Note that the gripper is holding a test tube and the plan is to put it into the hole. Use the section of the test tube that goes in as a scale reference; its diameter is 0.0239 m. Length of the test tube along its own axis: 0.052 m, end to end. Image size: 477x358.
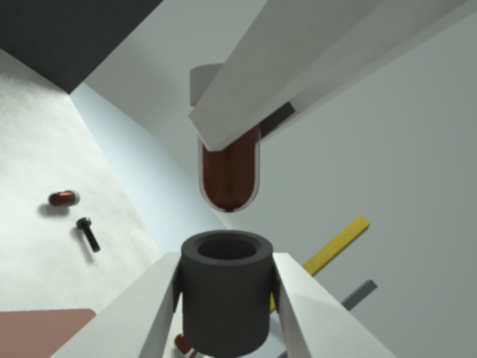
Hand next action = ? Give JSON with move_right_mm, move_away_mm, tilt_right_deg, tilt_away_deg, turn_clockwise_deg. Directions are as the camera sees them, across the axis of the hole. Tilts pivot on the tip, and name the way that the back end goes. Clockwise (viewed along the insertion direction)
{"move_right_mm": -0.5, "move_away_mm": 3.7, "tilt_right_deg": 1, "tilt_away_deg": -2, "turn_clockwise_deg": 0}
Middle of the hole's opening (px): (227, 244)
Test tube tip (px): (229, 211)
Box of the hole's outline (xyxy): [197, 234, 257, 257]
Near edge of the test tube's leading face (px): (229, 212)
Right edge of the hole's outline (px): (257, 245)
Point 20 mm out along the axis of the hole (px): (228, 198)
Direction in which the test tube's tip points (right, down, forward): [0.00, 0.99, 0.15]
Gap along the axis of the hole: 15.5 mm
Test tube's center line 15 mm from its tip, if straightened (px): (229, 173)
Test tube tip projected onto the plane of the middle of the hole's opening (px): (228, 248)
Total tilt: 3 degrees
